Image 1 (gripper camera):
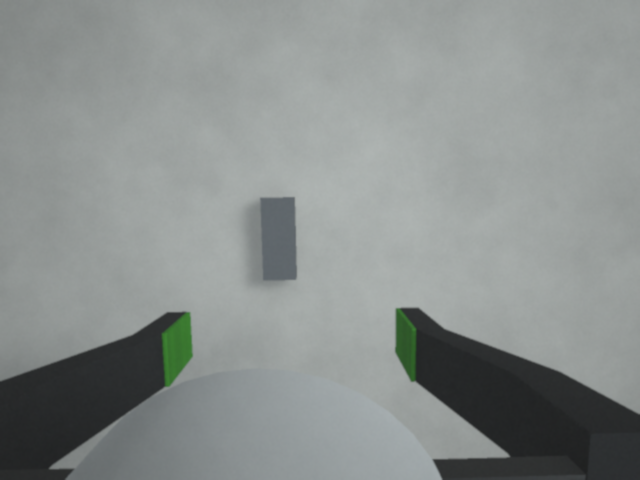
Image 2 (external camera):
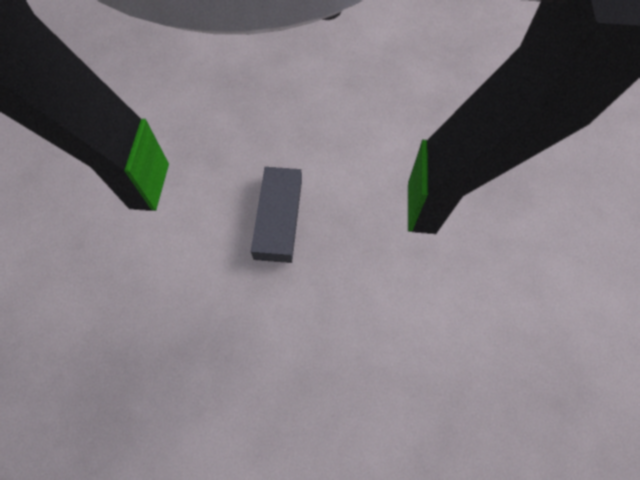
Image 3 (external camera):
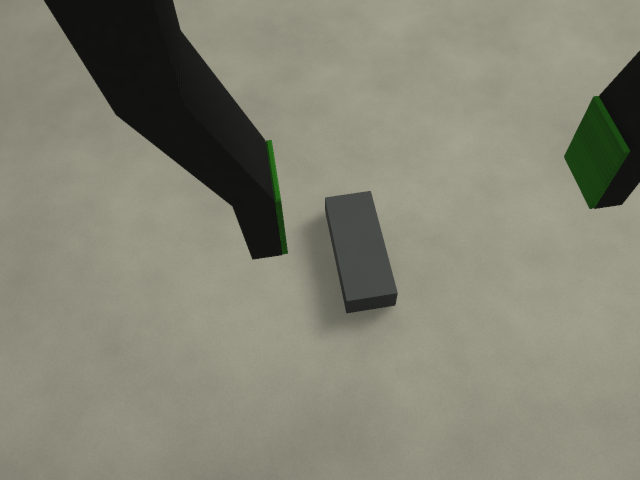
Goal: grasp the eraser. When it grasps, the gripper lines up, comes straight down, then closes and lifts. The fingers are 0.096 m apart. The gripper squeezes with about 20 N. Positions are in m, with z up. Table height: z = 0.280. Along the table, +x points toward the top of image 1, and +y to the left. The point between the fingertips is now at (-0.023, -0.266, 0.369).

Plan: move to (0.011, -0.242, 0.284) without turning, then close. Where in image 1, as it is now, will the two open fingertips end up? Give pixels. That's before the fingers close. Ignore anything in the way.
(195, 242) and (333, 240)

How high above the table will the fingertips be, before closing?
0.004 m

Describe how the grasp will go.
It's held firmly, and lifts cleanly.

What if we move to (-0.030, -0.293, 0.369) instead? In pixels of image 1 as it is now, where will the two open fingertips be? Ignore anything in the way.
(248, 348) and (450, 344)

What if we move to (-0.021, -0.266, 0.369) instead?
(191, 331) and (395, 328)

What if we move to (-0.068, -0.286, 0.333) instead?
(249, 385) and (412, 381)

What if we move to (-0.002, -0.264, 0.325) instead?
(212, 271) and (375, 269)
